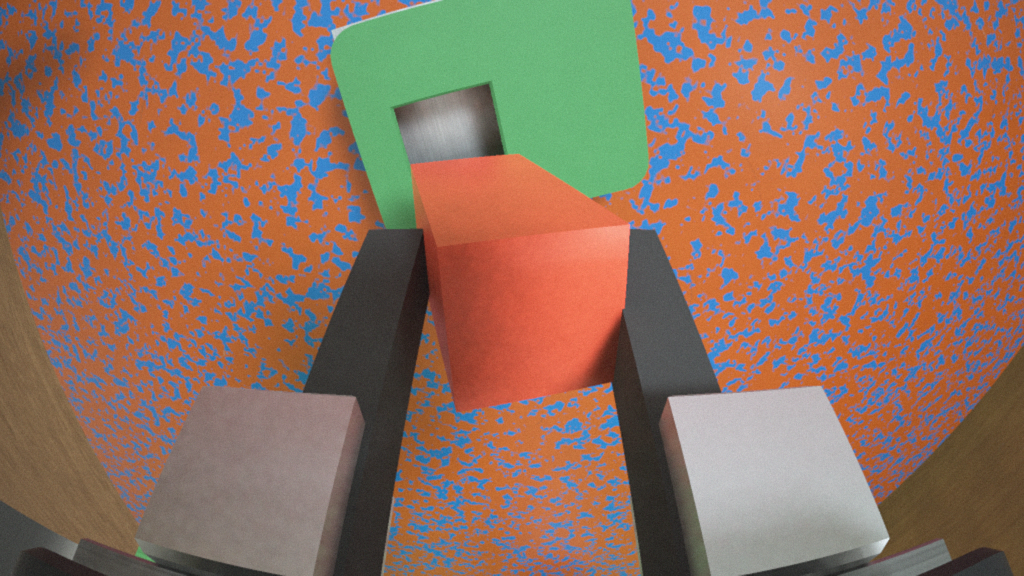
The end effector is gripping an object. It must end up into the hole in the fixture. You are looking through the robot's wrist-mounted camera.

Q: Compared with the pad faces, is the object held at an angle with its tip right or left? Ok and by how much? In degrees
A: 14 degrees left

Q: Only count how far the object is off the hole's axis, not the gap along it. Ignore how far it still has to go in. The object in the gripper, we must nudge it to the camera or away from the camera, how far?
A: To the camera, 7 mm.

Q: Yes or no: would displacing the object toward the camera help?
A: Yes

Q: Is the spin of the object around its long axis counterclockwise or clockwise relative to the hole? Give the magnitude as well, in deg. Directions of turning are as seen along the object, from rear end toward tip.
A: 11 degrees clockwise

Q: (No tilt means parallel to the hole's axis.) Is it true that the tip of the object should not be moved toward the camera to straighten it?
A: No

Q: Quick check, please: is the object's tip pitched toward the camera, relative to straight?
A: No

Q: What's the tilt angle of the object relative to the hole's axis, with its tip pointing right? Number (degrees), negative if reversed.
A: -6

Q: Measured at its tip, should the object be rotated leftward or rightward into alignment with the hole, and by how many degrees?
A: Rightward, 6°
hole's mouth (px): [452, 141]
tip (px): [468, 210]
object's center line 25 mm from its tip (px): [490, 245]
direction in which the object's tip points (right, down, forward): [-0.25, -0.41, 0.88]
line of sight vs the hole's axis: 16 degrees
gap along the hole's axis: 3.7 cm
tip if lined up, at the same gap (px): [463, 182]
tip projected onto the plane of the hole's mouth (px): [456, 163]
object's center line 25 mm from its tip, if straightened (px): [481, 261]
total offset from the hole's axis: 0.7 cm
